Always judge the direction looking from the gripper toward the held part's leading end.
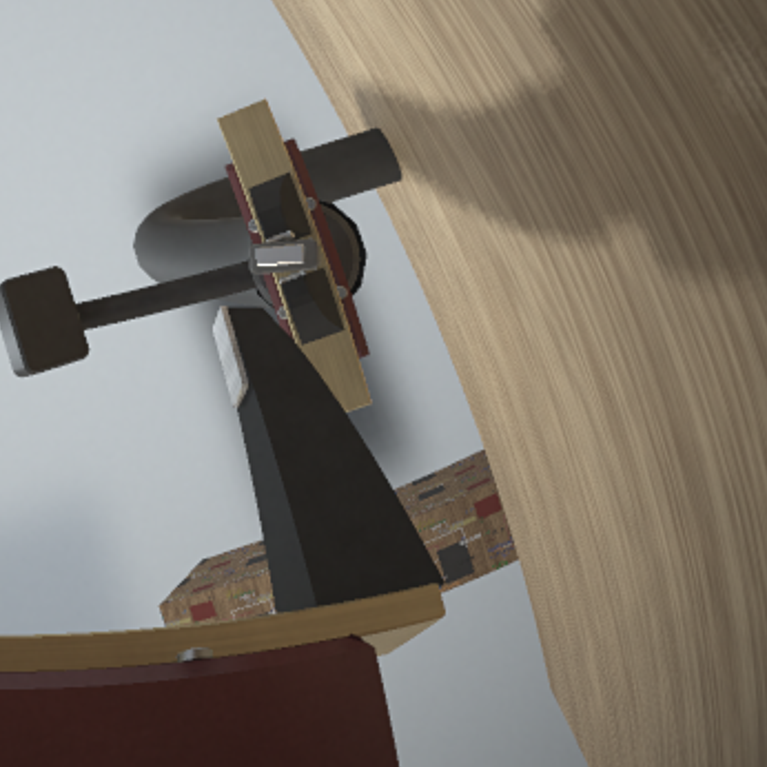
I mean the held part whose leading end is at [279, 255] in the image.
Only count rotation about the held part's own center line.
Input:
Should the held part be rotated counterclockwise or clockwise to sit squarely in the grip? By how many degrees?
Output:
clockwise, 15.0°
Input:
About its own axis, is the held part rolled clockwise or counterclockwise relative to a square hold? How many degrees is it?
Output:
counterclockwise, 15.0°
